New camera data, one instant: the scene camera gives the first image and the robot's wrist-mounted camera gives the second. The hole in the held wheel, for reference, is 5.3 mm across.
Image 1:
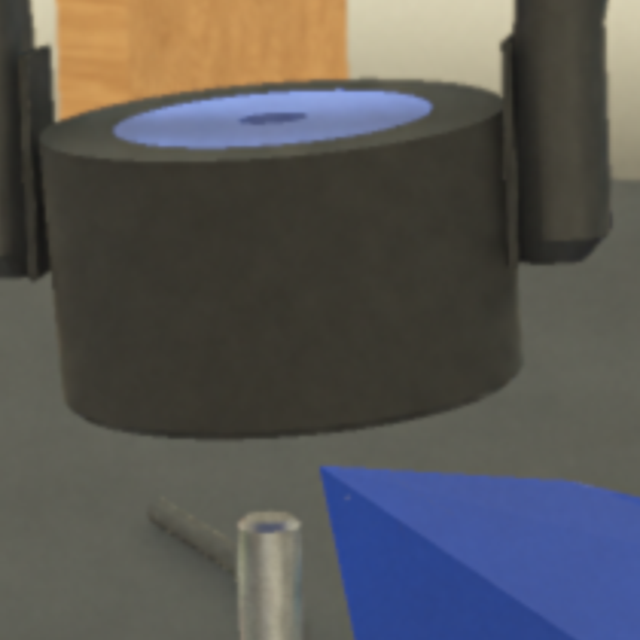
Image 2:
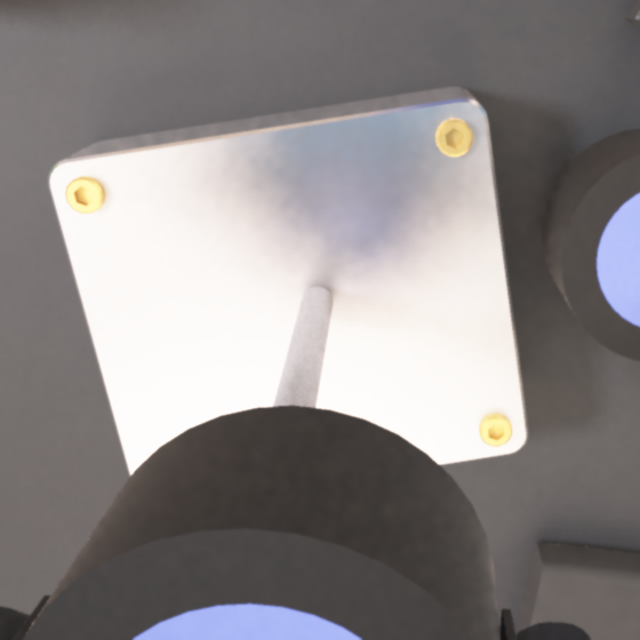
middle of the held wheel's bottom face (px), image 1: (294, 387)
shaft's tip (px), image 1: (268, 517)
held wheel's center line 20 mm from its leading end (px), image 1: (274, 134)
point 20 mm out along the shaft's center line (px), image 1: (262, 270)
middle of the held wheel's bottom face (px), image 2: (297, 583)
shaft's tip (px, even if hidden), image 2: (279, 477)
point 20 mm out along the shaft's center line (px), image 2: (254, 592)
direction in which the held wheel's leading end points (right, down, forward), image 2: [0.00, -0.31, 0.95]
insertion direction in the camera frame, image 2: [-0.06, -0.32, 0.95]
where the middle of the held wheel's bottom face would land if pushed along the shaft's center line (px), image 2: (307, 518)
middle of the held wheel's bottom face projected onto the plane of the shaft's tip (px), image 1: (298, 532)

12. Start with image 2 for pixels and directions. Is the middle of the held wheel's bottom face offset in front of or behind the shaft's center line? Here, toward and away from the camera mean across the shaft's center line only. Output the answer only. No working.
behind

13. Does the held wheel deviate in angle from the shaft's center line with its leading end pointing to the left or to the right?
right

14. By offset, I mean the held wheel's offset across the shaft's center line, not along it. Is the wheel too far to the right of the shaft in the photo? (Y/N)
Y

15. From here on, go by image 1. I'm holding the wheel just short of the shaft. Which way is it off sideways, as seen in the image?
Right.
